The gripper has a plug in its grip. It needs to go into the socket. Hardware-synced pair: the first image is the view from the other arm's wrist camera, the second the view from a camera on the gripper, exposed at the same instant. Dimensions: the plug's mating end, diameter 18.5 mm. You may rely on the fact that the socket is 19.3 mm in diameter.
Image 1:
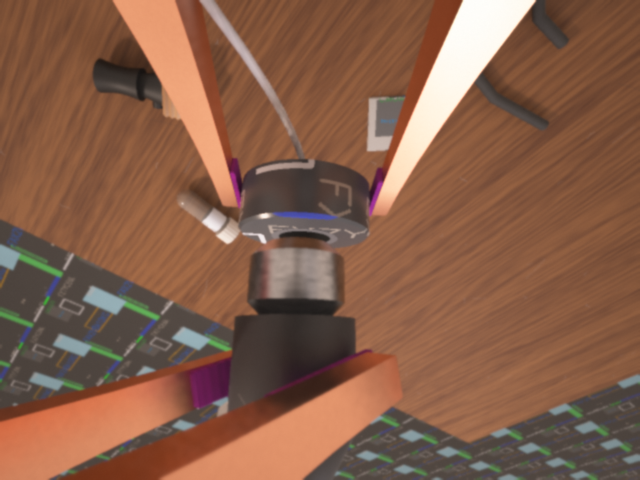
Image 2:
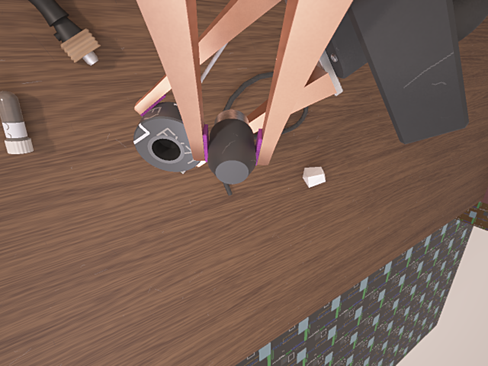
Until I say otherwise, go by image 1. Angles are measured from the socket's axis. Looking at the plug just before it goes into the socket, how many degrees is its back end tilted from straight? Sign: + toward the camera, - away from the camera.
+2°

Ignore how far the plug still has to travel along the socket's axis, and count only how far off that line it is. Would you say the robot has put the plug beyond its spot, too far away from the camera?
No

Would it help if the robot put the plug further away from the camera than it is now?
Yes

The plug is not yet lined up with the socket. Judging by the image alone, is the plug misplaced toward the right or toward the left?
Toward the left

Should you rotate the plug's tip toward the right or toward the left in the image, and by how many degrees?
Toward the right, 2°

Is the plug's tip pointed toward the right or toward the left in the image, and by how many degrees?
Toward the left, 2°

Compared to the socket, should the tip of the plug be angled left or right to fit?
Right.
